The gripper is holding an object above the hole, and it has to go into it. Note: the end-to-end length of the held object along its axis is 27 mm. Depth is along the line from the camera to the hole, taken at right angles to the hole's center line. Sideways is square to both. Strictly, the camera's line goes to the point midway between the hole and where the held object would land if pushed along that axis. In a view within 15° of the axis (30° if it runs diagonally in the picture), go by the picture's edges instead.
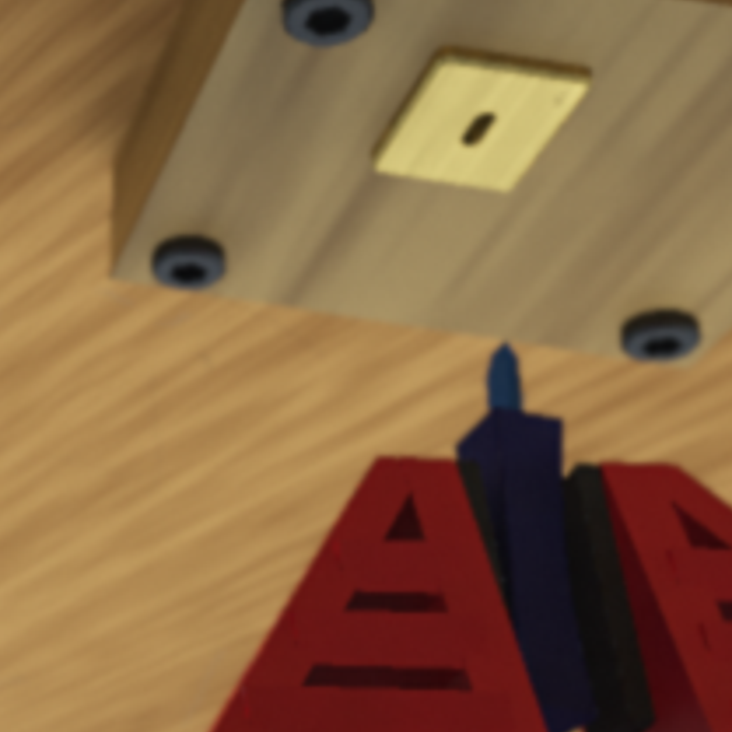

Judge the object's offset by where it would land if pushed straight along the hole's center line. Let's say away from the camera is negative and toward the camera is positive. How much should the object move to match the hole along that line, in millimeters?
-3.6 mm

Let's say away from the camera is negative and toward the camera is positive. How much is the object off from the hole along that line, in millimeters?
+3.6 mm

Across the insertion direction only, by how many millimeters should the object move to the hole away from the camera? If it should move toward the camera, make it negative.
+3.6 mm
